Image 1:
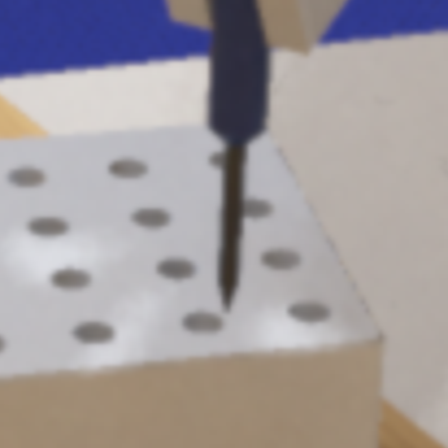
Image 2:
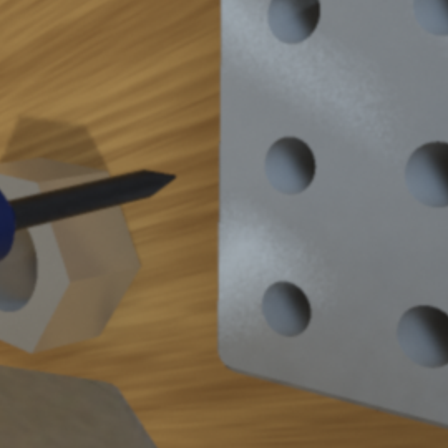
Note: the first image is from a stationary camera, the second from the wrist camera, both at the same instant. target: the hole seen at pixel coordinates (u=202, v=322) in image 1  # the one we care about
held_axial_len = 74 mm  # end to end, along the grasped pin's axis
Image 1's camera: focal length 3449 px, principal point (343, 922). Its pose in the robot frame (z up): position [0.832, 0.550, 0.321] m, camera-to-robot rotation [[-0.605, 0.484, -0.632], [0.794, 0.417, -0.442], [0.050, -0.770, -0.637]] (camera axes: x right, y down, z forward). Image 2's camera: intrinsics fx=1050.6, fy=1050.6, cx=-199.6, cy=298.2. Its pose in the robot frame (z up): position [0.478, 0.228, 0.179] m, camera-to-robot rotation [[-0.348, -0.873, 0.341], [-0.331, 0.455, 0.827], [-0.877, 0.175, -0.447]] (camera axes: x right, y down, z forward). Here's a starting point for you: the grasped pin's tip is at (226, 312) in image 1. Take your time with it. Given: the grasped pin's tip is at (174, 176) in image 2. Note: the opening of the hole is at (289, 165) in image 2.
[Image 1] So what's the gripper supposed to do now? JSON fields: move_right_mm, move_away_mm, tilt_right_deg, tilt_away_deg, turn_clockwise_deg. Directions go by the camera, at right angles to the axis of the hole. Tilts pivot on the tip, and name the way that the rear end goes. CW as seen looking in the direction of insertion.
{"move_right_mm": -3.2, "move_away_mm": 8.5, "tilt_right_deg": -1, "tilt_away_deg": -3, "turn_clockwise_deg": 0}

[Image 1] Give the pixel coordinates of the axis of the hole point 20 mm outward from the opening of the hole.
(206, 189)

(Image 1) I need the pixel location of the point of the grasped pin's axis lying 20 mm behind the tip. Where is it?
(234, 171)

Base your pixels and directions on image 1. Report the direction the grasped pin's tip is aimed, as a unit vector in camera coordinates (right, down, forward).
[-0.07, 0.80, 0.59]

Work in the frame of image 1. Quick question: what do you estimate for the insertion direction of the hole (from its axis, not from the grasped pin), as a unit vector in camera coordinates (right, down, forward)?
[-0.05, 0.77, 0.64]

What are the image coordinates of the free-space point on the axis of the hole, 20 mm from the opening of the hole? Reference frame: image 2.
(145, 191)

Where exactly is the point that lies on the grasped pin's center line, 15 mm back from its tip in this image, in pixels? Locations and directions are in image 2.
(72, 201)

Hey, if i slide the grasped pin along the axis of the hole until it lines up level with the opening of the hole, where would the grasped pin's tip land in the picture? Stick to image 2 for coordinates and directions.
(217, 169)

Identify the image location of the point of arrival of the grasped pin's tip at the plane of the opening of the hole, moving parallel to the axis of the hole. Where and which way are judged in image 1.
(225, 355)

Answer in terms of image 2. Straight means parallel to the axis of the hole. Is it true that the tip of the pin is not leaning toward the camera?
Yes

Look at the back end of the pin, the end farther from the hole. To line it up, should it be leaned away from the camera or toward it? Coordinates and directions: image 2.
Away
